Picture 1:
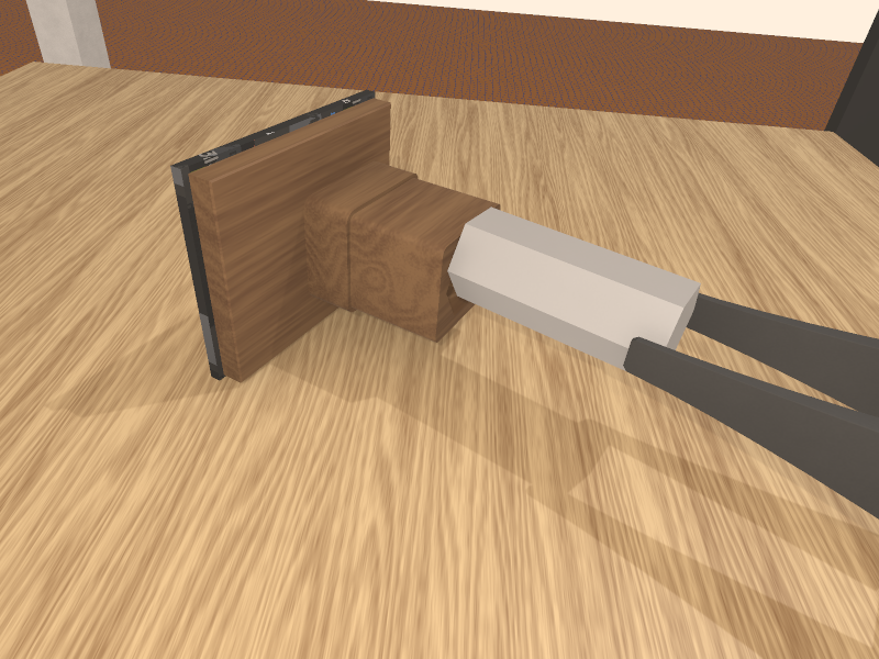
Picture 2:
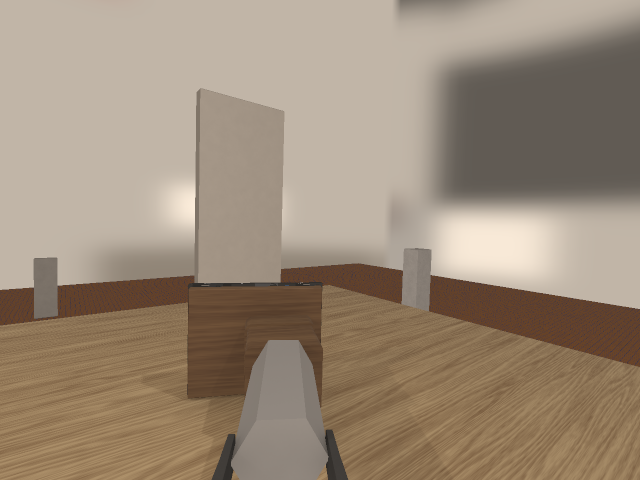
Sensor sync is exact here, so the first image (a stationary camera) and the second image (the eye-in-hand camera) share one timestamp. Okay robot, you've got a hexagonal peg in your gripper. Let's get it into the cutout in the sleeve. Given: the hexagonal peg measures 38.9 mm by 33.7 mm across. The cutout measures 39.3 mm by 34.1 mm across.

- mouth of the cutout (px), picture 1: [468, 272]
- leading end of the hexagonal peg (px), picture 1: [473, 252]
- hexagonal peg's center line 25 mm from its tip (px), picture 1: [527, 273]
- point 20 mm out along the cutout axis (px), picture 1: [511, 287]
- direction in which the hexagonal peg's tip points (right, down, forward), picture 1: [-0.81, -0.39, 0.43]
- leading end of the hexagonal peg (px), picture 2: [282, 365]
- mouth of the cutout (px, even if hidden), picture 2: [284, 380]
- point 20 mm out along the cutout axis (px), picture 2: [287, 396]
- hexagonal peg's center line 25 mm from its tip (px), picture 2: [282, 384]
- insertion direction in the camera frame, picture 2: [-0.20, -0.05, 0.98]
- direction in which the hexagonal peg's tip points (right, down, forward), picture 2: [-0.12, -0.05, 0.99]
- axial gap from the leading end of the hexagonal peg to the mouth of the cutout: 1.9 mm
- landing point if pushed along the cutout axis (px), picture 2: [282, 364]
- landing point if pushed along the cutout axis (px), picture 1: [470, 250]
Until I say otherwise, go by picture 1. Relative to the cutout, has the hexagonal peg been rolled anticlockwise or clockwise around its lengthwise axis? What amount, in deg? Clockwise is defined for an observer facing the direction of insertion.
0°
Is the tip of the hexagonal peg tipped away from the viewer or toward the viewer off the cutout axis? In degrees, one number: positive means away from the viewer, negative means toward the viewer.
4
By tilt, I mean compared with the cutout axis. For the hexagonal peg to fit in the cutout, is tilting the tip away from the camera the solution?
No
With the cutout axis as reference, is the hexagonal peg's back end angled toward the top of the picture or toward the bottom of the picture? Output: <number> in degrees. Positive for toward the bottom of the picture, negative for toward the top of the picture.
3
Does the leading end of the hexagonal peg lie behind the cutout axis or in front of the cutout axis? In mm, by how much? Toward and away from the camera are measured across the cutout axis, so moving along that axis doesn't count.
7.3 mm in front
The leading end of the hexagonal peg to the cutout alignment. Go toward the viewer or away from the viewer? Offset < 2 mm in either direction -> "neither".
away
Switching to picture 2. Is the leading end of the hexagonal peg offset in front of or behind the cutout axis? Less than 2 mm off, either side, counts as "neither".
in front
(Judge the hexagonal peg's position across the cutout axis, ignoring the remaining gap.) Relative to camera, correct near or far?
Far
